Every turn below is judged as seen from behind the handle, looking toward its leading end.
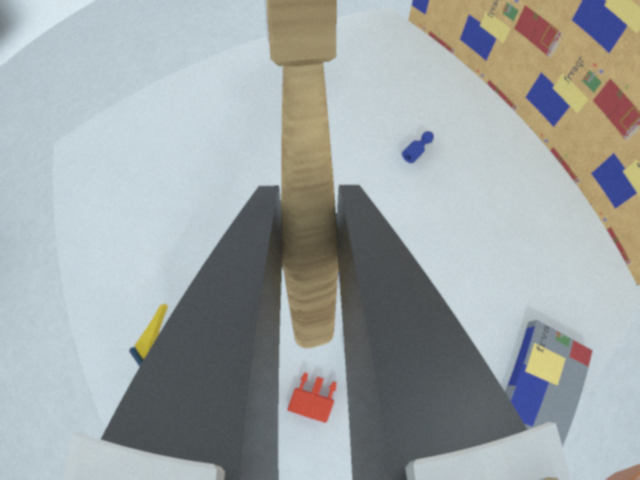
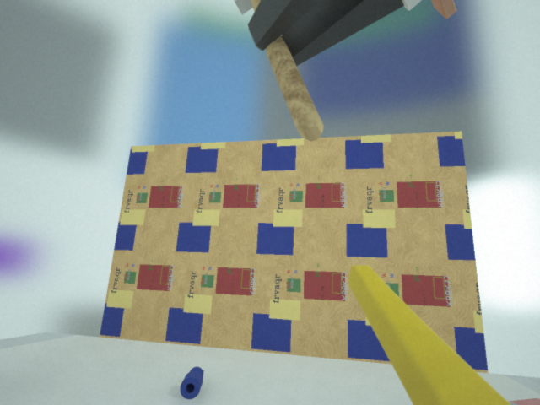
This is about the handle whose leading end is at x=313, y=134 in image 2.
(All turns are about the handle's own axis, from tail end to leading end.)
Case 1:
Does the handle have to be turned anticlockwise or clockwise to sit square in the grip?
clockwise
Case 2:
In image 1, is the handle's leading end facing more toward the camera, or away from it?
away
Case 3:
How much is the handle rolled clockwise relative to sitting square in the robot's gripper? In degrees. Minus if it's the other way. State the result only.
-16
